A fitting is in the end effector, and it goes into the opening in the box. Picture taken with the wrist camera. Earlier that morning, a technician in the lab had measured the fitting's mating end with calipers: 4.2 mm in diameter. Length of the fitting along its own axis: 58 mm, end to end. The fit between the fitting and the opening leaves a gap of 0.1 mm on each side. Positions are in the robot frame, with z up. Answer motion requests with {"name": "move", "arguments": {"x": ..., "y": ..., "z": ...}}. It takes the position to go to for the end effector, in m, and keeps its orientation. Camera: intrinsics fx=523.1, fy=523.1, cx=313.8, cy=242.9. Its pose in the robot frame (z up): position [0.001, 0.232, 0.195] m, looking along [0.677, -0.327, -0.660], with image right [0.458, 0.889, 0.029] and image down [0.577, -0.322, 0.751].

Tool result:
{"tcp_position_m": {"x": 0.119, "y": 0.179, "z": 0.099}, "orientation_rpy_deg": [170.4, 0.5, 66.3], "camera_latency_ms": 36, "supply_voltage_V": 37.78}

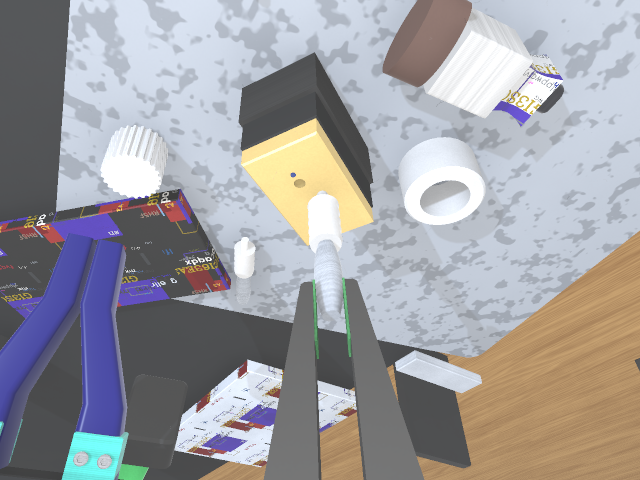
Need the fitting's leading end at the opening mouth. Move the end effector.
{"name": "move", "arguments": {"x": 0.111, "y": 0.174, "z": 0.097}}
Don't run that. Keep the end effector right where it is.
{"name": "move", "arguments": {"x": 0.119, "y": 0.179, "z": 0.099}}
